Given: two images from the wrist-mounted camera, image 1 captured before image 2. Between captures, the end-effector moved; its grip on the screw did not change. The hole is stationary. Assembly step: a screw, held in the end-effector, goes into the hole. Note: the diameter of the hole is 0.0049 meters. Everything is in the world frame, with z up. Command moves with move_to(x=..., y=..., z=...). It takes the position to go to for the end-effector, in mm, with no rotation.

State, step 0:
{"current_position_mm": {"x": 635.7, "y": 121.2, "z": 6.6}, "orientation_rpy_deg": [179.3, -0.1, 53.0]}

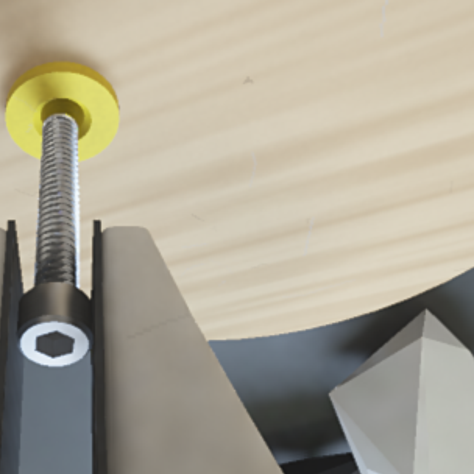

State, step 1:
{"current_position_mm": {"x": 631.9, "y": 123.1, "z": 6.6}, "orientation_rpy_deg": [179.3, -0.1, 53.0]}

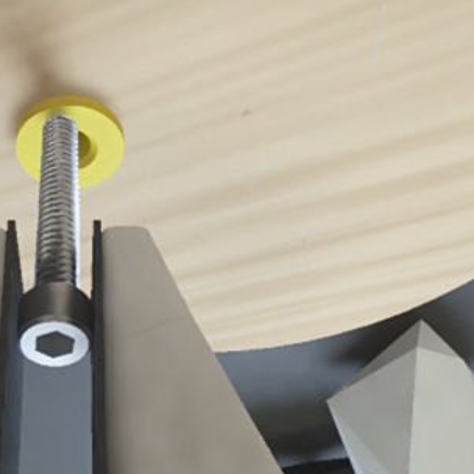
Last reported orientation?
[179.3, -0.1, 53.0]
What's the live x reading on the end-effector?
631.9 mm
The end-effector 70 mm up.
move_to(x=631.9, y=123.1, z=76.6)
